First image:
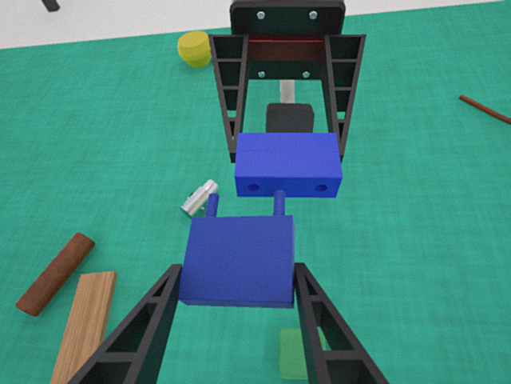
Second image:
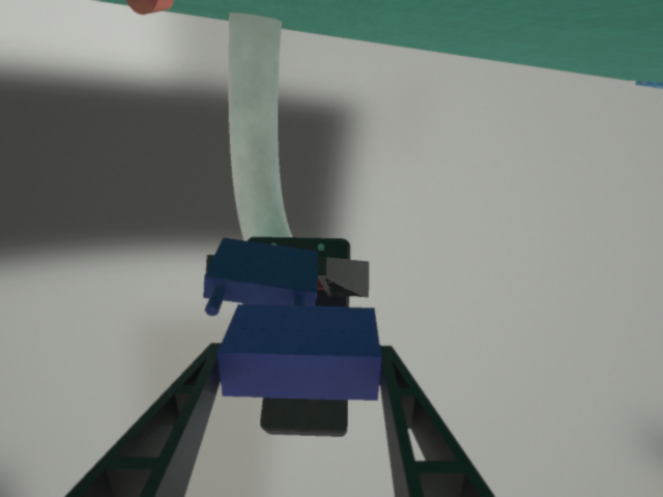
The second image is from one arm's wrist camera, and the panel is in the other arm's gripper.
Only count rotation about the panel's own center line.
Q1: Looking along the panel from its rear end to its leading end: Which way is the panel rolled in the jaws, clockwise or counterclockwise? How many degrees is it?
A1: Counterclockwise, 10°

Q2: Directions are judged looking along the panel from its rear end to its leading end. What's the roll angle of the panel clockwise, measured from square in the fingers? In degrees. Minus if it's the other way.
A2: -10

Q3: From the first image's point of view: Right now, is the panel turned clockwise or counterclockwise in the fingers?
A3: Counterclockwise

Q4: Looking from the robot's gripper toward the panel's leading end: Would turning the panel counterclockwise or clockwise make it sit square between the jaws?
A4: Clockwise
